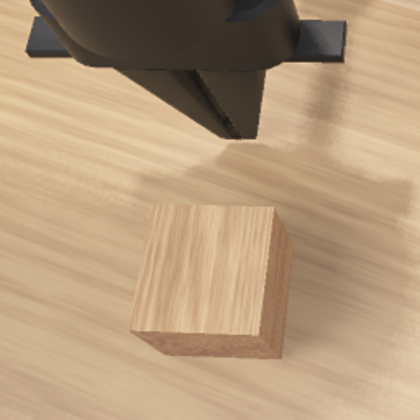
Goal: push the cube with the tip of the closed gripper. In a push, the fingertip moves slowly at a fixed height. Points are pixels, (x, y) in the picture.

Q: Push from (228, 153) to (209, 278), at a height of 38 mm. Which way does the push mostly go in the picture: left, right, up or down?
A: down

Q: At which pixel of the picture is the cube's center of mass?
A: (218, 283)

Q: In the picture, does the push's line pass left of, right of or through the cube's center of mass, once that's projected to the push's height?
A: Through it

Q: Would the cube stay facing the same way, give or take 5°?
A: Yes.
